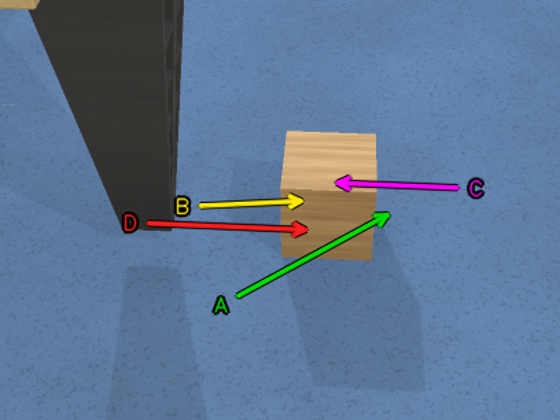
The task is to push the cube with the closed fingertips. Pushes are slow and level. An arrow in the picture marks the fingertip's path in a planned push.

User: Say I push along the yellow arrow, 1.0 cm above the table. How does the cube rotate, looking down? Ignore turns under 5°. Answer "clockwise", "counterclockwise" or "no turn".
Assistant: no turn
